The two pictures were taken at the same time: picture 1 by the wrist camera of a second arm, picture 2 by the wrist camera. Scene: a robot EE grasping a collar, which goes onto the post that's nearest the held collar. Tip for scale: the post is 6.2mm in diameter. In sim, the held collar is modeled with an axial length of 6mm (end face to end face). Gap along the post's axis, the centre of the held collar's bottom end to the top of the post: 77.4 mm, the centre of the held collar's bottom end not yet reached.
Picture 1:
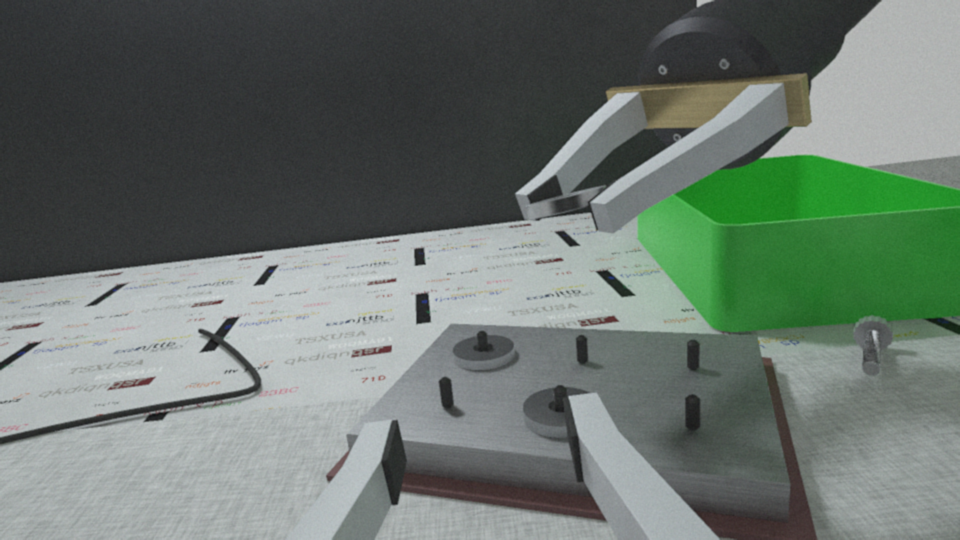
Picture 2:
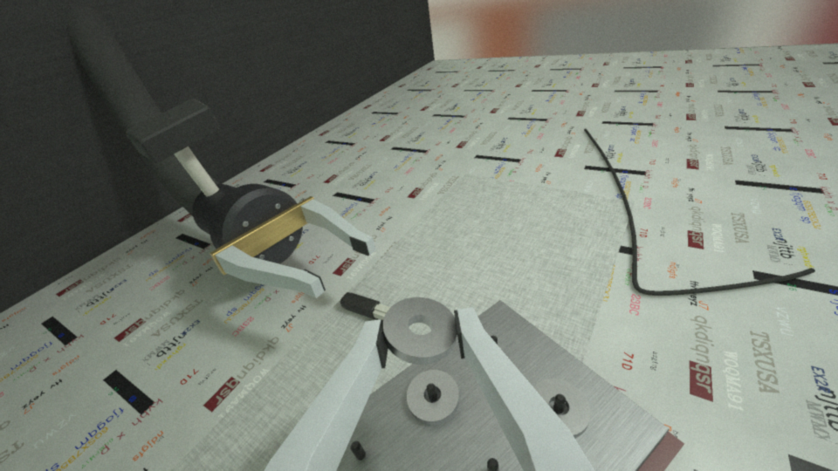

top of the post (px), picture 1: [560, 386]
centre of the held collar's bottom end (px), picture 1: [568, 208]
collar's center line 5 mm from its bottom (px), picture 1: [565, 197]
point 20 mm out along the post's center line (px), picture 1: [557, 345]
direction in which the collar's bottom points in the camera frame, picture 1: [0.25, 0.96, 0.12]
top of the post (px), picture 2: [430, 386]
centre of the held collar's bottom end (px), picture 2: [419, 332]
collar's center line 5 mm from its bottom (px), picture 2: [420, 325]
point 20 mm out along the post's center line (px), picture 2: [426, 369]
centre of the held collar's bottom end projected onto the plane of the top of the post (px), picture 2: [438, 409]
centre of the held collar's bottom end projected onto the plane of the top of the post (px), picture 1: [577, 372]

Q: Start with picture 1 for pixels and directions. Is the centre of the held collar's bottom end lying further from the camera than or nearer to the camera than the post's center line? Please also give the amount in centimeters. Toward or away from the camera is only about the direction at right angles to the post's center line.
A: further, 1.34 cm

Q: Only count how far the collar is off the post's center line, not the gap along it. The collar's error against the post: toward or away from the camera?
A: Away

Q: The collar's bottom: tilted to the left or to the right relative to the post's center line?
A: right

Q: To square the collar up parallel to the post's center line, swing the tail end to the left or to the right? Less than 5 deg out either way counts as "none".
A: right

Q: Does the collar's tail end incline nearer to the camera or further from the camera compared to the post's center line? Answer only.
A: further

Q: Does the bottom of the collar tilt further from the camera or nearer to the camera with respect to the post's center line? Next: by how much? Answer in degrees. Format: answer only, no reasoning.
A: nearer, 9 deg

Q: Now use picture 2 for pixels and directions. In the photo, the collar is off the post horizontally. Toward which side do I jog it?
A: The left side

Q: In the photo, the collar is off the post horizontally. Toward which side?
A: The right side
